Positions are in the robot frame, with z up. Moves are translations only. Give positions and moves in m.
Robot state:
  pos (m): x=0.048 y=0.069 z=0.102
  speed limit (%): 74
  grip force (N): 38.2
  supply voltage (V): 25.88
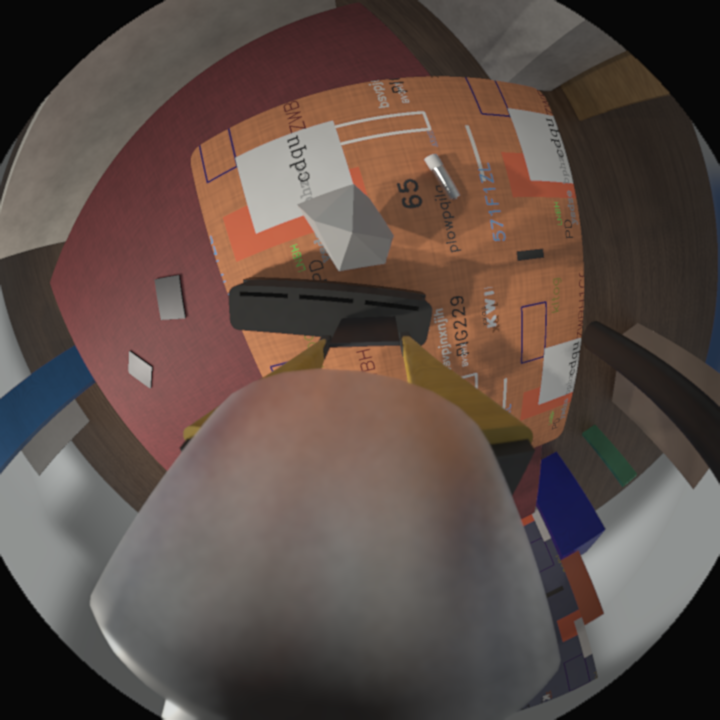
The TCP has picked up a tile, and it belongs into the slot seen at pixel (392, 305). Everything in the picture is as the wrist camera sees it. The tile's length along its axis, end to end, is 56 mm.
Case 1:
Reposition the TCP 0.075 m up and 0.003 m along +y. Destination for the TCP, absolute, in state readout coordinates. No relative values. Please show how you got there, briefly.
Now at x=0.048 y=0.069 z=0.102
Move by x=0.000 y=0.003 z=0.075
x: 0.048 + 0.000 = 0.048
y: 0.069 + 0.003 = 0.072
z: 0.102 + 0.075 = 0.177
Answer: x=0.048 y=0.072 z=0.177
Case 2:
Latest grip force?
38.2 N
